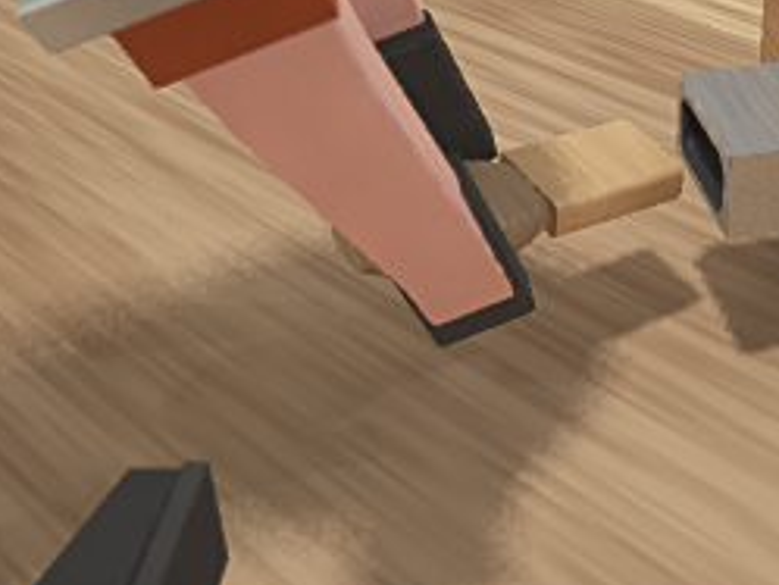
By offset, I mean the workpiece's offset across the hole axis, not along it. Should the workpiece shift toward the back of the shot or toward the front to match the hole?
Toward the front

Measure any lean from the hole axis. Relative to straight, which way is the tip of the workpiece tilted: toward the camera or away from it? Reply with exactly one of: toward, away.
away

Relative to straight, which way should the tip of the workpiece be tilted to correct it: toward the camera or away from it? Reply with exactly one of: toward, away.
toward

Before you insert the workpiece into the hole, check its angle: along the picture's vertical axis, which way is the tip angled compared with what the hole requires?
Up

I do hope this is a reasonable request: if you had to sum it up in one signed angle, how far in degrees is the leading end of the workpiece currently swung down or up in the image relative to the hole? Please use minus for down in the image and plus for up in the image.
+7°

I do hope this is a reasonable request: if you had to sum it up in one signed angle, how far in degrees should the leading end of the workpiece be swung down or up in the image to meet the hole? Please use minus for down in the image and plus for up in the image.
-7°

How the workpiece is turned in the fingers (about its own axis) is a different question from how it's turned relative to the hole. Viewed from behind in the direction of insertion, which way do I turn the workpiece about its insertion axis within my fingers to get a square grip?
Clockwise

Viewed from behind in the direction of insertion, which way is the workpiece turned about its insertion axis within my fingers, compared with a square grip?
Anticlockwise

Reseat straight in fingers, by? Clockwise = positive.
+12°
